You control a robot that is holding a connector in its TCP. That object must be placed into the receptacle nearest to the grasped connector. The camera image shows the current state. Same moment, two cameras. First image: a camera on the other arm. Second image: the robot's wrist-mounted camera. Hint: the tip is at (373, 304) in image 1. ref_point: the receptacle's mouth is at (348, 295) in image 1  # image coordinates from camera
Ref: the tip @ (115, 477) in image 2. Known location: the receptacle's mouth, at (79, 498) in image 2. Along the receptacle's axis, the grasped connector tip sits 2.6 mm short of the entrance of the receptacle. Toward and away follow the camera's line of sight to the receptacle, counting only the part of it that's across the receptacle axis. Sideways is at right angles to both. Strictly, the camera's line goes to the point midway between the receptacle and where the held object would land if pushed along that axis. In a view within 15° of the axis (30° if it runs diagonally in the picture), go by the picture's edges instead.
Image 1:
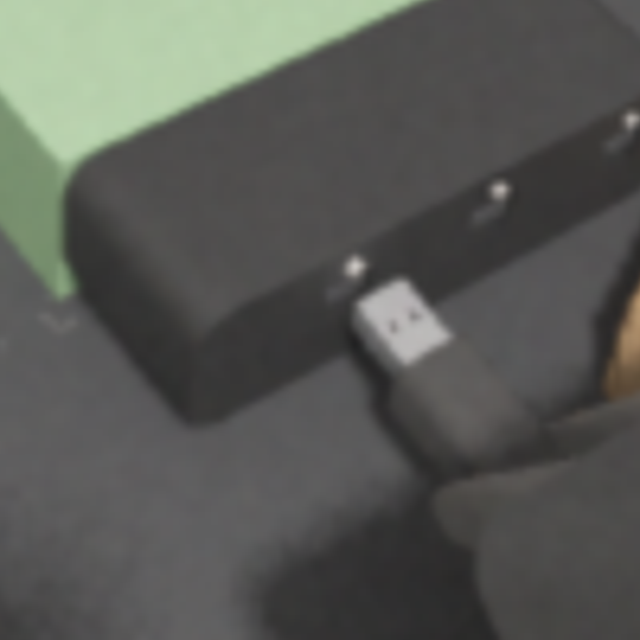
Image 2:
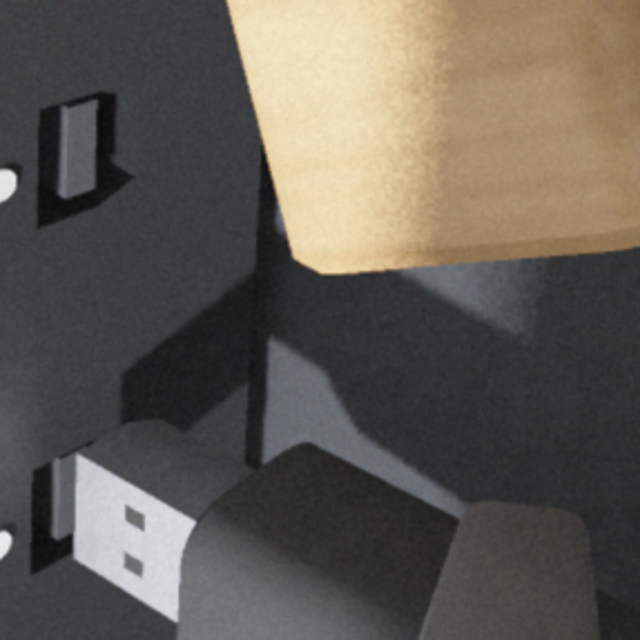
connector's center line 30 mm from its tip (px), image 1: (505, 468)
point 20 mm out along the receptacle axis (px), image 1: (437, 395)
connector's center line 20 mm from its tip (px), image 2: (342, 608)
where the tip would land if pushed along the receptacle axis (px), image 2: (91, 460)
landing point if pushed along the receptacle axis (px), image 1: (362, 292)
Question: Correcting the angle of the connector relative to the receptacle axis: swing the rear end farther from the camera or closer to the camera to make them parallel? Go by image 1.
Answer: closer
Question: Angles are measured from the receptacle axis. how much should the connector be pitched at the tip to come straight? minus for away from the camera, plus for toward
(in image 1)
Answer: -5.7°
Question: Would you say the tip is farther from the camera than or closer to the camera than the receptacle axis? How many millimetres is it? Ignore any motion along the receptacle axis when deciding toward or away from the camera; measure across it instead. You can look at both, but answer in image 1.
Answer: farther, 2.1 mm
